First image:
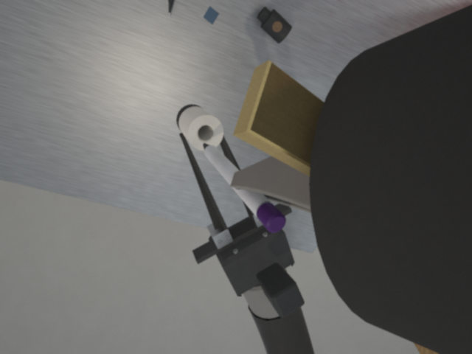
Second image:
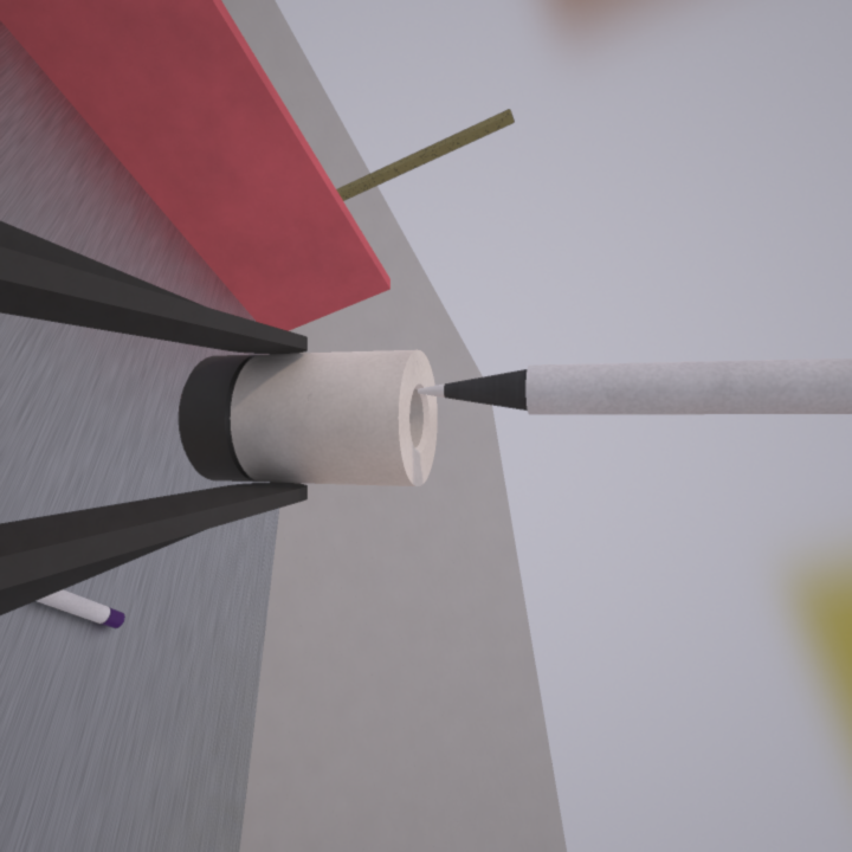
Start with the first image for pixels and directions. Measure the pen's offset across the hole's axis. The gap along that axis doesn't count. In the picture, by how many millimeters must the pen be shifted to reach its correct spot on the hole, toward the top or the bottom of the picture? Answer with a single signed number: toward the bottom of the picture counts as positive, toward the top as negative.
-6.6 mm

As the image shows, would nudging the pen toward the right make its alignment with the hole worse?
No

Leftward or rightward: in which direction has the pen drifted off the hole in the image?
Leftward

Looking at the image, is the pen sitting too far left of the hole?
Yes
